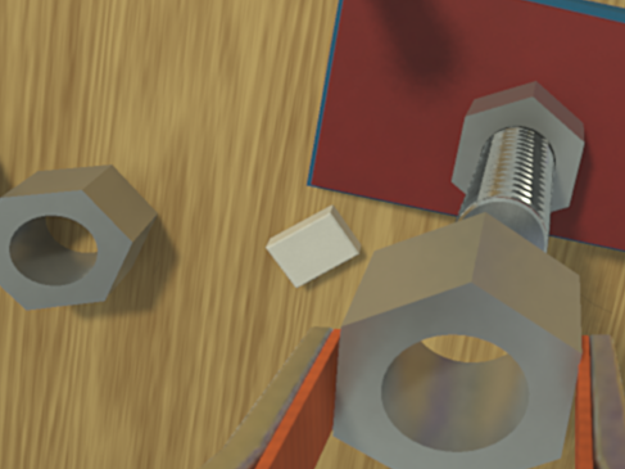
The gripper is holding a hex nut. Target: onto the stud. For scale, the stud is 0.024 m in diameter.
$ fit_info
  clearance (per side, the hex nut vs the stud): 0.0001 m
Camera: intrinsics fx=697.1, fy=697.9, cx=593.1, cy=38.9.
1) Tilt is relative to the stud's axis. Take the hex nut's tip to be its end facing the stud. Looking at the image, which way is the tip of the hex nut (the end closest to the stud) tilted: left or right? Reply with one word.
left
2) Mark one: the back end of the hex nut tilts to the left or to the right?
right
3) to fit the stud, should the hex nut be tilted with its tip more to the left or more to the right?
right
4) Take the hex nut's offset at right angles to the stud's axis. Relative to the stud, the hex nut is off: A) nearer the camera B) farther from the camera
A
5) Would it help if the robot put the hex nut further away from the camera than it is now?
Yes
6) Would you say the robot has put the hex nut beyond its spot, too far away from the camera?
No
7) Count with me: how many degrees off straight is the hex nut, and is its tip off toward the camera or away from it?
7 degrees, toward the camera.
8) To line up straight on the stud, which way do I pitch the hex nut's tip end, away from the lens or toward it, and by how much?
Away from the lens, 7°
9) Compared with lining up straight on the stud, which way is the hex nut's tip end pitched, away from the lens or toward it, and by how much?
Toward the lens, 7°
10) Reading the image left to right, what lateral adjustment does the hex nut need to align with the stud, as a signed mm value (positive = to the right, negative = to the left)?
+2.5 mm
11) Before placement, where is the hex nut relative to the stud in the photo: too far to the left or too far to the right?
It's too far to the left.
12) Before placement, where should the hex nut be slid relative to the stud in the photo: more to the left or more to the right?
It should be slid more to the right.
